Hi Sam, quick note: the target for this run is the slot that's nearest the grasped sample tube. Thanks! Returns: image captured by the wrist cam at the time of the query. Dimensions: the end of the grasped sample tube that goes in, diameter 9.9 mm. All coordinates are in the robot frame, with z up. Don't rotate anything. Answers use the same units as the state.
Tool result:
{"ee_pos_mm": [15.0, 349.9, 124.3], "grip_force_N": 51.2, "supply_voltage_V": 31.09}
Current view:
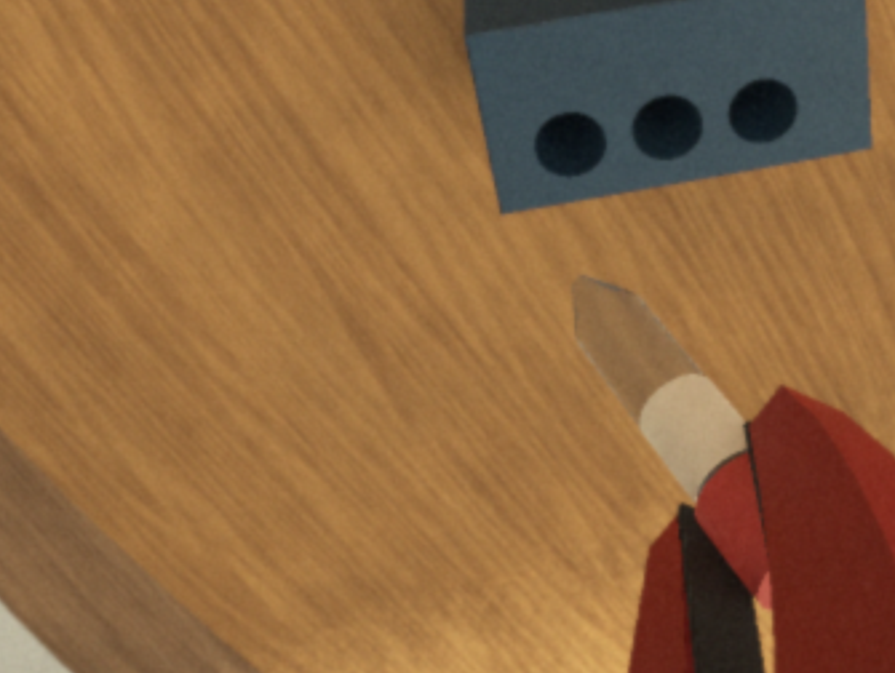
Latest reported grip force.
51.2 N

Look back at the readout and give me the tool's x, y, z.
[15.0, 349.9, 124.3]

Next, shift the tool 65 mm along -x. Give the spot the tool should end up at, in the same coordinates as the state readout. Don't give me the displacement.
[-50.0, 349.9, 124.3]
